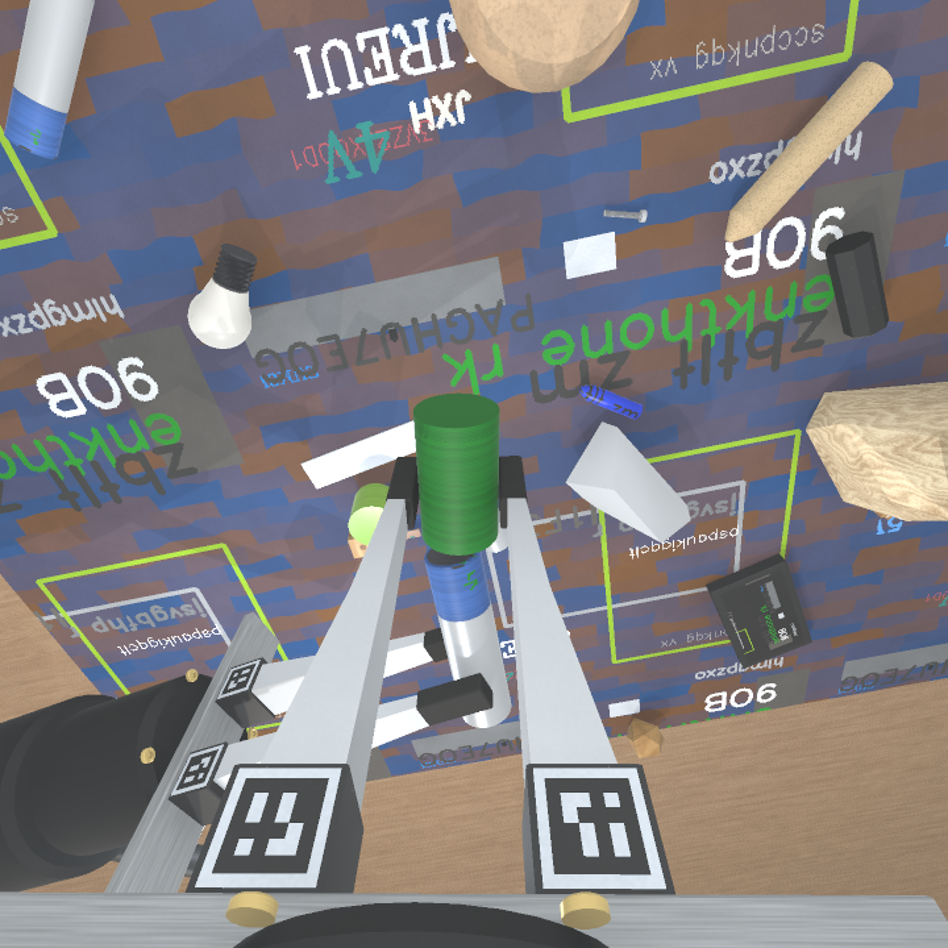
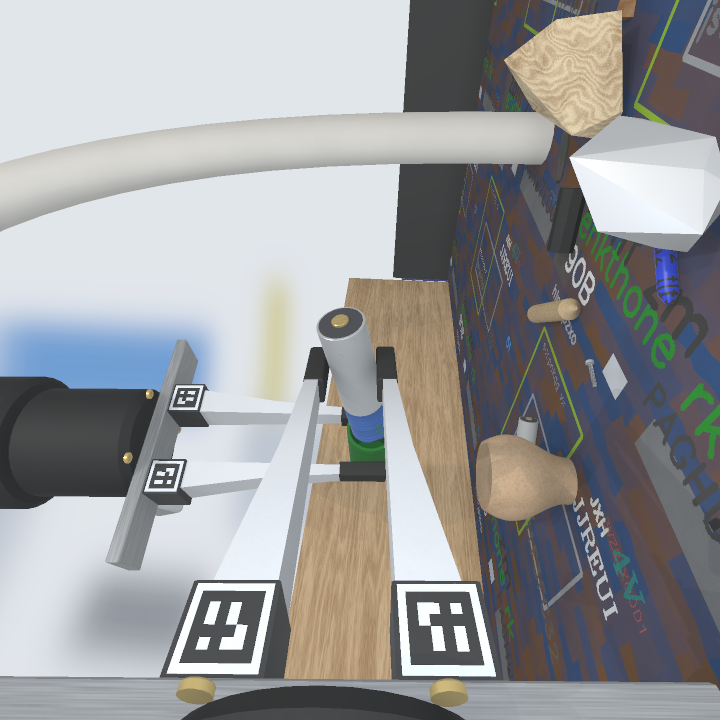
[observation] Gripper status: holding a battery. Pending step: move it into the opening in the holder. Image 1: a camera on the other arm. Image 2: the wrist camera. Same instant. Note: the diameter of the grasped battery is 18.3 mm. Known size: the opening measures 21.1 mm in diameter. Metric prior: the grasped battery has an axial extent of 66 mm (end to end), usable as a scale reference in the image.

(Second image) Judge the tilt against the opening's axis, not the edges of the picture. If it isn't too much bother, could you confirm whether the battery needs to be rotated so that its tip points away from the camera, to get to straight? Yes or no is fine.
Yes

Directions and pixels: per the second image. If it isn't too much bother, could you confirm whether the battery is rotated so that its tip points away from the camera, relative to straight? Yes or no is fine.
No

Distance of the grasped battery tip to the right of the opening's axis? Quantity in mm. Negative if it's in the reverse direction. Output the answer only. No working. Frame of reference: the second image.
0.0

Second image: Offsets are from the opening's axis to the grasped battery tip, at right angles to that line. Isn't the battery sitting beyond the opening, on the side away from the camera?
No

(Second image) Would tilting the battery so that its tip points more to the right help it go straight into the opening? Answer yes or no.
no

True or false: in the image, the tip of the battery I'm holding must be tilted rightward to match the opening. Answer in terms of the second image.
False
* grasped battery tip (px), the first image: (451, 551)
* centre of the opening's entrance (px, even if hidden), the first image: (460, 531)
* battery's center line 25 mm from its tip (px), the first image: (466, 616)
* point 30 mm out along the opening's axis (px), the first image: (462, 602)
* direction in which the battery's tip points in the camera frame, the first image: [-0.18, -0.92, -0.34]
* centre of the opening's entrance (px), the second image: (370, 428)
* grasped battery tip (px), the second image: (371, 426)
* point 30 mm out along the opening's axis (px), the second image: (370, 397)
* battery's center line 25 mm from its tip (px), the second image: (361, 392)
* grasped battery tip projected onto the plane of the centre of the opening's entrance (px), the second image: (371, 433)
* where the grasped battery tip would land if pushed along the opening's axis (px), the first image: (450, 531)
